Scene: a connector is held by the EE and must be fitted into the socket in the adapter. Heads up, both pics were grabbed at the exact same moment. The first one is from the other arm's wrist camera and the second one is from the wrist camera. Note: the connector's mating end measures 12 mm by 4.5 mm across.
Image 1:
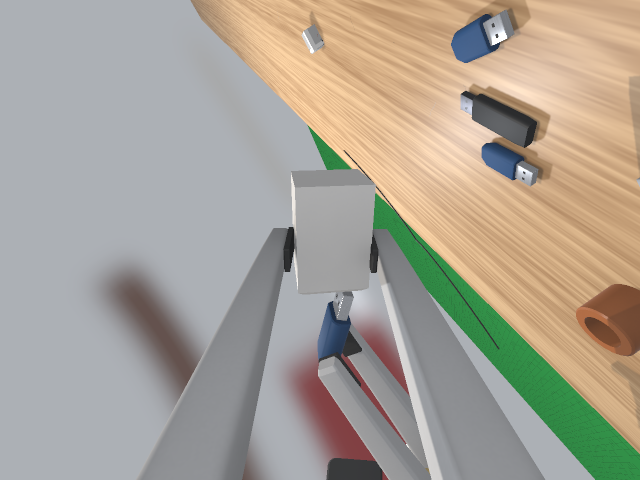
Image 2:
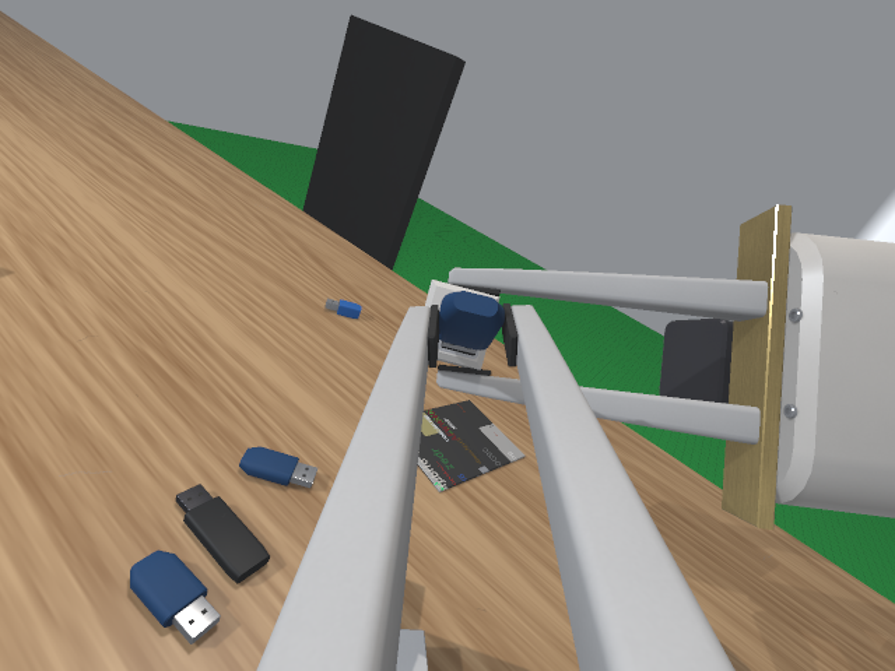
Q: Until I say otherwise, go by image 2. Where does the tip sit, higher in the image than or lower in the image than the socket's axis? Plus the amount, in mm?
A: 0.0 mm
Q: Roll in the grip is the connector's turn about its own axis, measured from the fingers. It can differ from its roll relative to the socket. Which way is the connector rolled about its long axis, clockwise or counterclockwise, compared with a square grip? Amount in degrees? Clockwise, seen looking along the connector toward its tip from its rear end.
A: 13° clockwise
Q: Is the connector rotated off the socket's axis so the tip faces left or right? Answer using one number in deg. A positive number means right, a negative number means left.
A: -4
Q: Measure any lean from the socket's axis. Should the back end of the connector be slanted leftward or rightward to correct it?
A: It should be slanted leftward.
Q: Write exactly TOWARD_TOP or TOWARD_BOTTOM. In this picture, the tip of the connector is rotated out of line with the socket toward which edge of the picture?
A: TOWARD_BOTTOM
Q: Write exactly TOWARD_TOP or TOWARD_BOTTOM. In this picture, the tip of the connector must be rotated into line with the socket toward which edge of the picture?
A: TOWARD_TOP
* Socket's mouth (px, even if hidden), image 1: (346, 281)
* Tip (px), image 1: (346, 288)
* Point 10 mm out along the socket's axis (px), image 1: (345, 301)
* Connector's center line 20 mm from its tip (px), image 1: (335, 327)
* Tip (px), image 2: (459, 344)
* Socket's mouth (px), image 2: (459, 344)
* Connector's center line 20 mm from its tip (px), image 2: (466, 326)
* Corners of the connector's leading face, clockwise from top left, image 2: (444, 334), (477, 342), (475, 354), (441, 346)
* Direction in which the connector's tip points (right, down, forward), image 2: [-0.08, 0.29, 0.95]
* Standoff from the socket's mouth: 3.5 mm
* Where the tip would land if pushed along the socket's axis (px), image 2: (459, 344)
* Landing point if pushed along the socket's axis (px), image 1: (346, 281)
